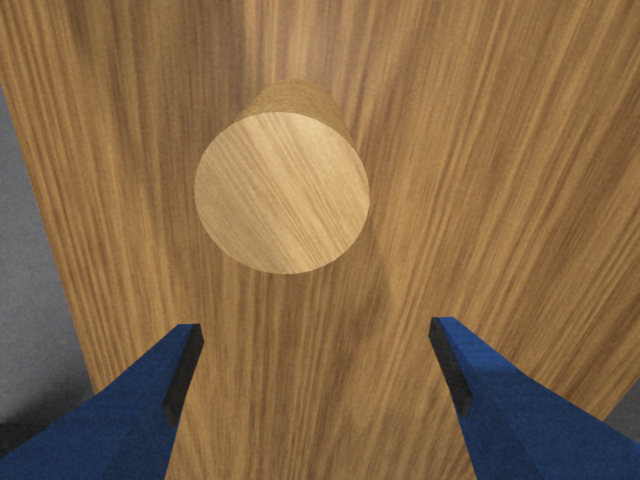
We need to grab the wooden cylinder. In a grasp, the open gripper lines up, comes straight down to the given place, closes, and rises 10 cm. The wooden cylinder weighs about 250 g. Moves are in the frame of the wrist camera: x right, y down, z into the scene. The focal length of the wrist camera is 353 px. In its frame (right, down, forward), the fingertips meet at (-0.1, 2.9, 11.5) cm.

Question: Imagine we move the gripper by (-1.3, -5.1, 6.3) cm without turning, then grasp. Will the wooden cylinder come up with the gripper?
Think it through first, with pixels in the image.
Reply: Open fingertips: (219, 198) and (365, 194)
Their height above the table: 7.7 cm
Way in: clear.
The fingers overlap it by 3.7 cm from their tips.
Width at the pads: 6.5 cm
Once gripped, the pads press on it about 15° from head-on.
Weight: about 250 g
Center of mass: (290, 159), 1.3 cm horizontally from the middle of where it's gripped
The pads can hold that.
Answer: Yes.

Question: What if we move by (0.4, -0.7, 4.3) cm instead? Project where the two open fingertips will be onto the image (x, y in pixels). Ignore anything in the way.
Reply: (242, 290) and (407, 286)

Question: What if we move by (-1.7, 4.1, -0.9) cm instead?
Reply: (134, 476) and (381, 468)

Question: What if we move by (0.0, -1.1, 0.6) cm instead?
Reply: (208, 294) and (423, 288)
